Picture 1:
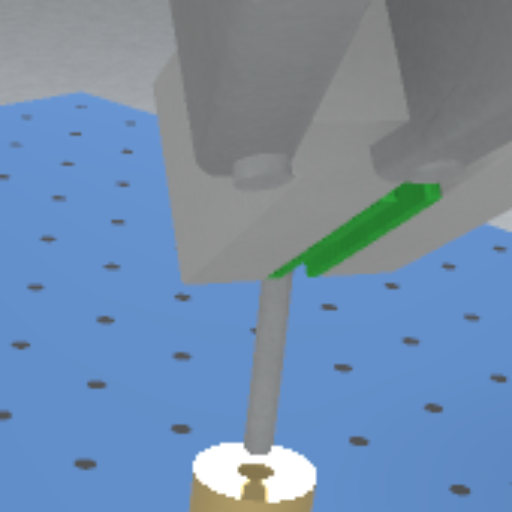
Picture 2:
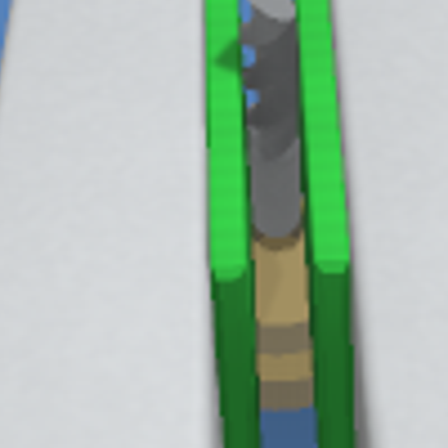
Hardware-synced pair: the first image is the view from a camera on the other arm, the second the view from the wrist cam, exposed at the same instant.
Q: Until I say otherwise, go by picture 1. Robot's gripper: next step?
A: It's lined up and straight, so push it straight in.
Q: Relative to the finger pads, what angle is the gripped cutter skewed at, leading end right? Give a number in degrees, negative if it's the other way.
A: 0
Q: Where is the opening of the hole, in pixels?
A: [255, 470]
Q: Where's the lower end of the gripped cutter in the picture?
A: [257, 451]
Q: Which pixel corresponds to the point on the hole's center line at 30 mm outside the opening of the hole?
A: [281, 229]
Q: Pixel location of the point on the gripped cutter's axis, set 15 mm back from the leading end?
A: [271, 333]
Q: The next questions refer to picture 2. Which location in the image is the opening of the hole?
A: [276, 222]
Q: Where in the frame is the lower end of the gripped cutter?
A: [276, 214]
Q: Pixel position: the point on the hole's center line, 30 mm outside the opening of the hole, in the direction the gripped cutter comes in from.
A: [271, 121]
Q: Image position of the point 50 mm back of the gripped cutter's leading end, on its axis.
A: [267, 14]
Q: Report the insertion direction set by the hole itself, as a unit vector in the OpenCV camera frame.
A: [-0.02, 0.30, 0.95]
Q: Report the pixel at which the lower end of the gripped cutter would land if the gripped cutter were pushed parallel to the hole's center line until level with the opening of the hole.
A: [276, 221]
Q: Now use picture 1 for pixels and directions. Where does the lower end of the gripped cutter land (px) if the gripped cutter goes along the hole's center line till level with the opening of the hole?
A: [255, 470]
